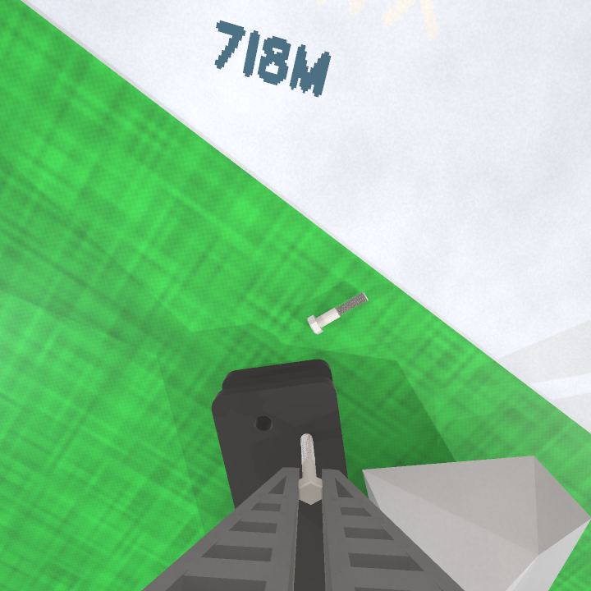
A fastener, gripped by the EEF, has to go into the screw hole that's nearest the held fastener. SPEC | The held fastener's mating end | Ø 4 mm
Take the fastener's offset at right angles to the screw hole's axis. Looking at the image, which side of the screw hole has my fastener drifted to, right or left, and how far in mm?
Right, 15 mm
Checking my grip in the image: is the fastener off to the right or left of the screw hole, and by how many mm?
Right, 15 mm
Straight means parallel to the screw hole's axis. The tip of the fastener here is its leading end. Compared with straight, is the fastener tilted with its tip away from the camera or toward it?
It's tilted with its tip away from the camera.
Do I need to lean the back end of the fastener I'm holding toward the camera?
No.
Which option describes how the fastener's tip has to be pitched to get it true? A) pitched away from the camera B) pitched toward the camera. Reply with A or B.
B
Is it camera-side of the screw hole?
No.
